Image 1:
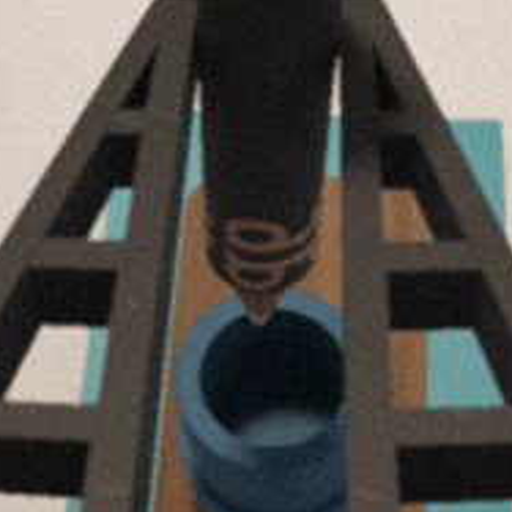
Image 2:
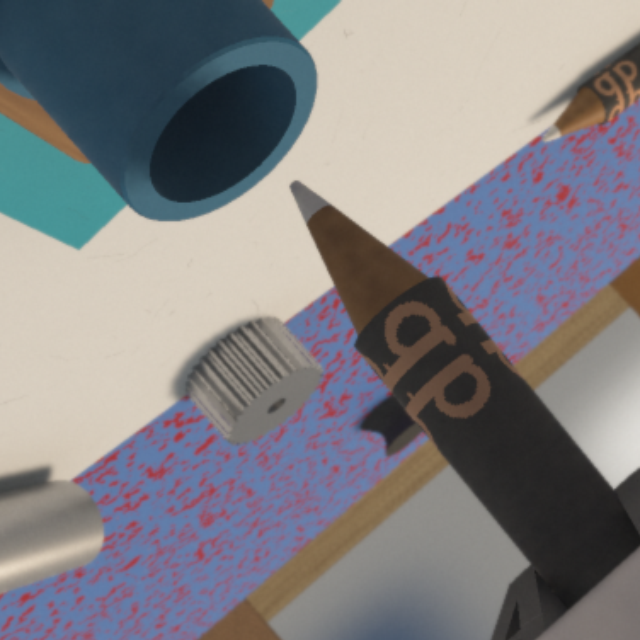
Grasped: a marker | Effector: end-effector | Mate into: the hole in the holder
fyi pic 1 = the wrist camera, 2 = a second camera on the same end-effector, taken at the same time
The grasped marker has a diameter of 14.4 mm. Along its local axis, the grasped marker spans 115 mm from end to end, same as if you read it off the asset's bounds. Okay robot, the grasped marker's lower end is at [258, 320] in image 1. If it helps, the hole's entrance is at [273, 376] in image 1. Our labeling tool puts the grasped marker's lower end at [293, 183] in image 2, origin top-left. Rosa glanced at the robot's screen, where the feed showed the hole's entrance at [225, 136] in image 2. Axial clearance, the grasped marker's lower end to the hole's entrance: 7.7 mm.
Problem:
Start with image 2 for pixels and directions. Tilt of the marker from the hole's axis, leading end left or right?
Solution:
right

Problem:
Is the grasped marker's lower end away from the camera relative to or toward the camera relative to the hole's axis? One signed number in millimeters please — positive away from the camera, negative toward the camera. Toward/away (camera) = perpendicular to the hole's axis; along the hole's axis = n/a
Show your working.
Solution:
Image 2: leading end at [293, 183], hole at [225, 136]
Image 1: leading end at [258, 320], hole at [273, 376]
Let g be the gap along the axis, d the offset away from image 2's camera, and s the offset to the right in image 2
s ≈ 2.4 mm
In image 2 it looks 9.3 mm out along the axis: 0.87 g + 0.49 d = 9.3
In image 1 it looks 8.0 mm out along the axis: 0.35 g + 0.92 d + 0.18 s = 8.0
Solving: g = 7.7 mm, d = 5.3 mm
Answer: 5.3

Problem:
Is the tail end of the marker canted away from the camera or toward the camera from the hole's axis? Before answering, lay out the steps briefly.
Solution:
Leading end at [293, 183]
50 mm back along its center line: [540, 486]
If it were straight, that would be at [552, 473]
The difference has a component of 3.3 px away from the camera
At about 0.84 px/mm, that's 3.3 / 0.84 = 3.9 mm
Its tail end leans asin(3.9 / 50) = 4° that way, so its leading end points toward the camera
Answer: away

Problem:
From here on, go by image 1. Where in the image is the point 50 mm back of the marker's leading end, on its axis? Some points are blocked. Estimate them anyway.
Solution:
[265, 109]

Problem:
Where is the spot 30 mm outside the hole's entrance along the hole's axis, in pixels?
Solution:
[265, 291]

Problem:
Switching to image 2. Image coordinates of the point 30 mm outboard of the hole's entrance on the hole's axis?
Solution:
[383, 314]

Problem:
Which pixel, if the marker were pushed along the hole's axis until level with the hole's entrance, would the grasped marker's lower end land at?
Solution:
[255, 140]

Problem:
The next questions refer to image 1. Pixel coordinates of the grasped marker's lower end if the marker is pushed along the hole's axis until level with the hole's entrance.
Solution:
[261, 341]
